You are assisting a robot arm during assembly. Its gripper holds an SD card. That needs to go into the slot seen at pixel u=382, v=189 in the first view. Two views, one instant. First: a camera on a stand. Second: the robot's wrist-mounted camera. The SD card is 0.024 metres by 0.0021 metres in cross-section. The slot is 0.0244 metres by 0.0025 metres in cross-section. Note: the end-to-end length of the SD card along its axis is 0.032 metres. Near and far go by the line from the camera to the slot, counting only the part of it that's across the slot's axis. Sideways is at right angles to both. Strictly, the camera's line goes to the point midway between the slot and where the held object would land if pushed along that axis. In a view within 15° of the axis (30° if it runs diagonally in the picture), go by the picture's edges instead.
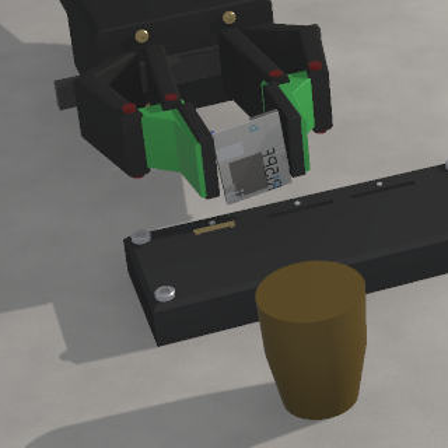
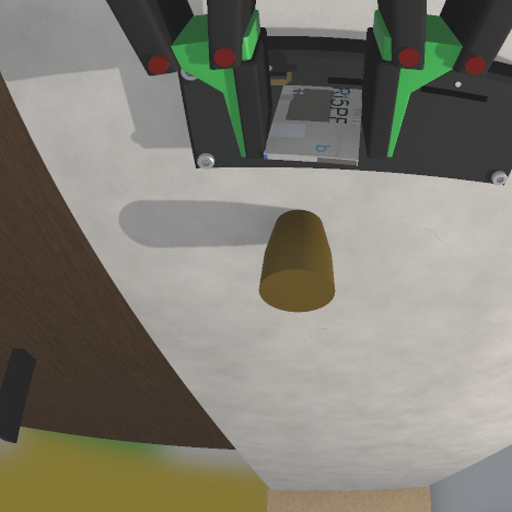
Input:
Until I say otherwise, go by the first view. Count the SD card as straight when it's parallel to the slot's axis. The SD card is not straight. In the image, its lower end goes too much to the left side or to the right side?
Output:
right
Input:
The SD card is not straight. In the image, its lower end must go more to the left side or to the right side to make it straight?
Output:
left
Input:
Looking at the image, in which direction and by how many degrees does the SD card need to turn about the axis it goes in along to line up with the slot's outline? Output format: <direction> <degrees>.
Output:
clockwise 3
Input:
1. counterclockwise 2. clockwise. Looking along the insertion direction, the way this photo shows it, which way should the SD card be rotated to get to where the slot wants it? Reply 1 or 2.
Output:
2
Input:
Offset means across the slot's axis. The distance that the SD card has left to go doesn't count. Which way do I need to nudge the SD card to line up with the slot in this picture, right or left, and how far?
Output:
Right, 43.9 mm
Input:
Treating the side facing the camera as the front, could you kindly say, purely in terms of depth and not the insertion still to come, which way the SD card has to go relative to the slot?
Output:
Toward the back
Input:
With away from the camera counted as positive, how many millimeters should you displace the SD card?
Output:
9.7 mm
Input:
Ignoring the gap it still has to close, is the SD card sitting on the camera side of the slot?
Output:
Yes
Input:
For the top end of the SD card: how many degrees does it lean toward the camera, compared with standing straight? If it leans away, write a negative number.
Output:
+9°
